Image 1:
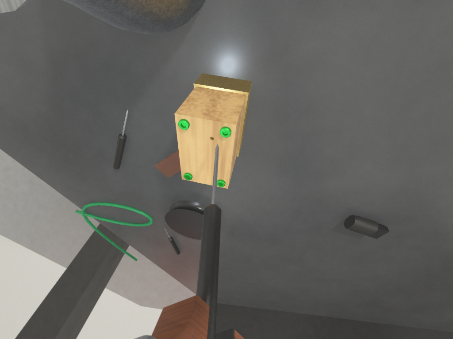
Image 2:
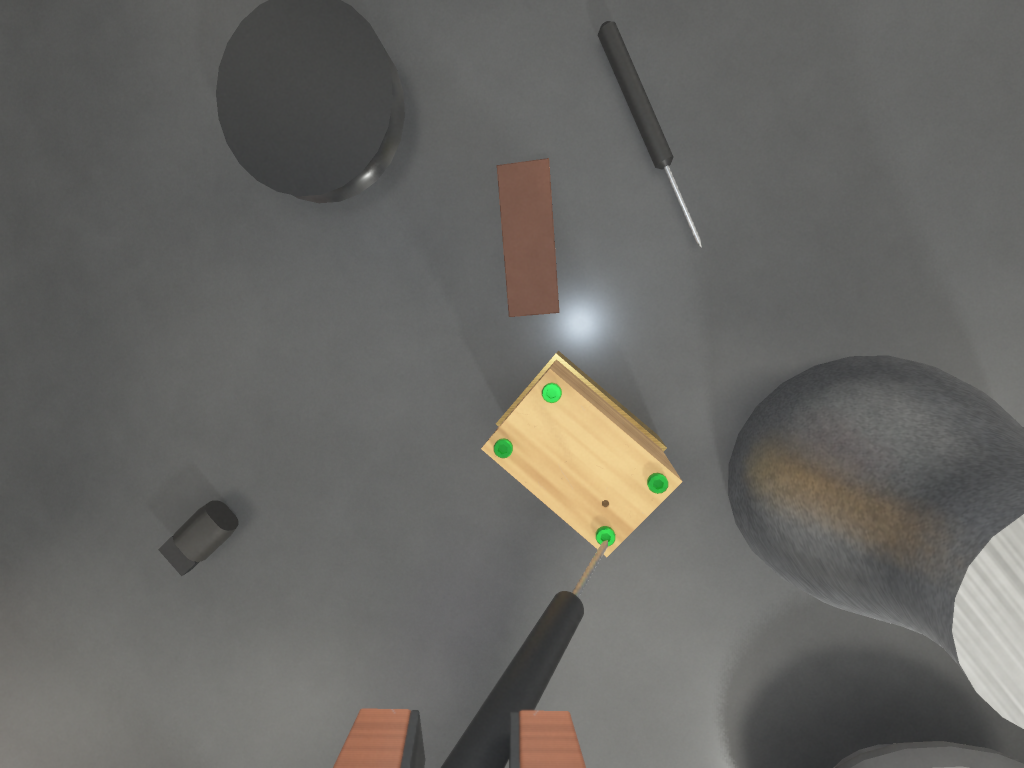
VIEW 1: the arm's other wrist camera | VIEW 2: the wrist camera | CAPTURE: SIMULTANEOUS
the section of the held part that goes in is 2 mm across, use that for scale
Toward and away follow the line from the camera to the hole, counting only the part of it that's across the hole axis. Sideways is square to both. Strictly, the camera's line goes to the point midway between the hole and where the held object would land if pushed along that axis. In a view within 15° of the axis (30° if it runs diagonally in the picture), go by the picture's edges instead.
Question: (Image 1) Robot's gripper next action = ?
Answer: Swing the held part's back end 14° left and 10° towards the camera, pivoting on its tip. Move the held part 4.1 mm left and 6.5 mm away from the camera. Then guide it straight in.
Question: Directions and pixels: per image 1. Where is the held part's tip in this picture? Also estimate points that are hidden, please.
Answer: (217, 143)
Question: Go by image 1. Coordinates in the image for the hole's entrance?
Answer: (211, 138)
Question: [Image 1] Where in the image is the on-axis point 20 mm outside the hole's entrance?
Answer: (202, 160)
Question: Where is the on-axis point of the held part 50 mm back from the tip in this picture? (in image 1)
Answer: (210, 238)
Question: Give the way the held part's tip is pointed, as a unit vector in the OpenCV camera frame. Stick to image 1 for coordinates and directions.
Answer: [0.03, -0.85, 0.53]
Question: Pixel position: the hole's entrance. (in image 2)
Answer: (605, 503)
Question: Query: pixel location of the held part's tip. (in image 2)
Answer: (607, 540)
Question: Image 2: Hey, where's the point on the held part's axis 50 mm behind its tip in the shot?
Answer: (549, 638)
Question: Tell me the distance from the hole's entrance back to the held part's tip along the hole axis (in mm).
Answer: 10.2 mm
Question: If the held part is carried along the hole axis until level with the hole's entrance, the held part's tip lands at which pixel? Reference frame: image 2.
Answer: (605, 526)
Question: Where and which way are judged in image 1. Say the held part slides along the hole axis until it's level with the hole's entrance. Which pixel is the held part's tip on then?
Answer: (221, 133)
